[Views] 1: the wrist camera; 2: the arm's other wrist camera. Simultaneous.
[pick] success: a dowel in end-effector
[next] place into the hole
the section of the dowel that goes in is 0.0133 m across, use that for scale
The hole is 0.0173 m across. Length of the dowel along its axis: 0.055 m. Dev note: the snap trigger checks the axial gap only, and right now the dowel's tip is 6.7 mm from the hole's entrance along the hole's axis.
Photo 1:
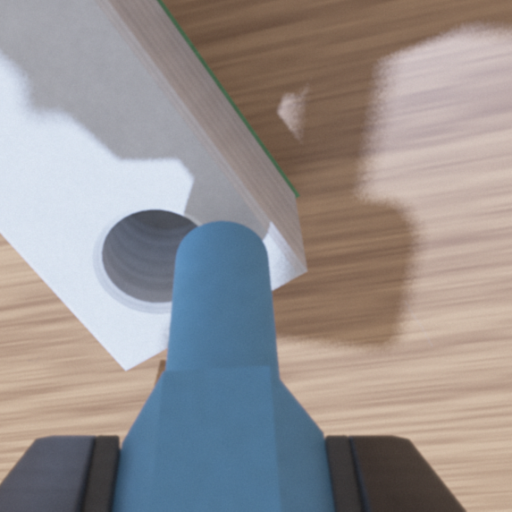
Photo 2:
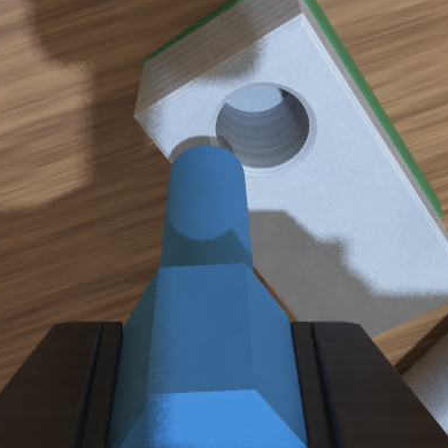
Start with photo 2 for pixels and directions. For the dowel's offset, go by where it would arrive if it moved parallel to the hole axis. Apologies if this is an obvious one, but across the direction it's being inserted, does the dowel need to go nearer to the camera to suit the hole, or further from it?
nearer

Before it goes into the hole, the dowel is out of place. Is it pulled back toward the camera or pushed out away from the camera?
Pushed out

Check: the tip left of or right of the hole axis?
left

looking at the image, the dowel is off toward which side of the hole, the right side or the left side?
the left side
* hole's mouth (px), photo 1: (156, 261)
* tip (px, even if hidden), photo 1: (222, 257)
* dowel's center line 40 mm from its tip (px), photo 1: (222, 469)
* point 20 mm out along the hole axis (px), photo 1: (145, 343)
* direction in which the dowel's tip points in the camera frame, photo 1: [0.00, -0.44, 0.90]
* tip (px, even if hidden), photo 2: (206, 174)
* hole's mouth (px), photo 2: (262, 131)
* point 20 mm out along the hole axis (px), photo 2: (272, 192)
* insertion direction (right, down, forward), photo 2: [0.00, -0.44, 0.90]
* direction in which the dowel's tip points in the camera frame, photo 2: [0.00, -0.44, 0.90]
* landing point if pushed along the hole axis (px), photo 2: (206, 155)
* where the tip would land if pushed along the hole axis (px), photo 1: (222, 233)

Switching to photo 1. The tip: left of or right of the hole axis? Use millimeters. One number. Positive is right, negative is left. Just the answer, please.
9.8

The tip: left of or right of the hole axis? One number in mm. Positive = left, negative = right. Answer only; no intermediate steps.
-9.8
